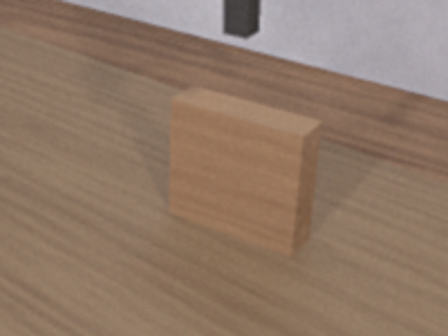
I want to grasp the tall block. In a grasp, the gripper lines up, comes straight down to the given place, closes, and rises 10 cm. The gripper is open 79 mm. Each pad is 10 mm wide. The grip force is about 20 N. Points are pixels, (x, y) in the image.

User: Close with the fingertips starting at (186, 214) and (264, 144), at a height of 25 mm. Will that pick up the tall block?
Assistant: Yes
